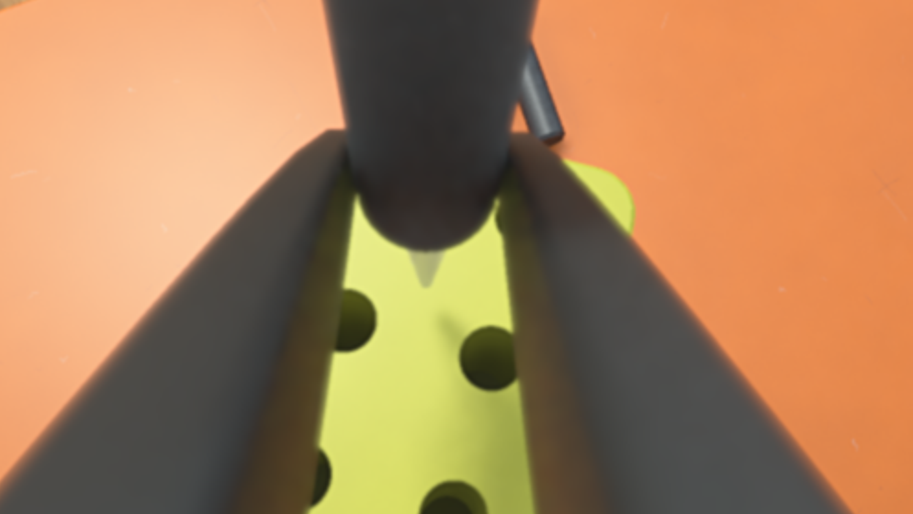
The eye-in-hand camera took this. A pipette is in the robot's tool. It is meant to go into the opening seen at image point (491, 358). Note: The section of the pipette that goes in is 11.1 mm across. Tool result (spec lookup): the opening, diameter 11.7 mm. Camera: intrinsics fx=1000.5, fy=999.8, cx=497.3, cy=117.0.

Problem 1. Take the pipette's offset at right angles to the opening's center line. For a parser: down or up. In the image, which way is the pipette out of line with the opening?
up
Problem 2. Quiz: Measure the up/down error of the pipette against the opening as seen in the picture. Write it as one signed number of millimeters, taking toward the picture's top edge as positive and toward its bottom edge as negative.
+10.8 mm
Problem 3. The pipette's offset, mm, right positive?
-11.9 mm
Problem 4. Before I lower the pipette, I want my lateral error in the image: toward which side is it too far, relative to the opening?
The left.
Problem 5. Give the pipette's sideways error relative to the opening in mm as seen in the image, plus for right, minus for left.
-11.9 mm
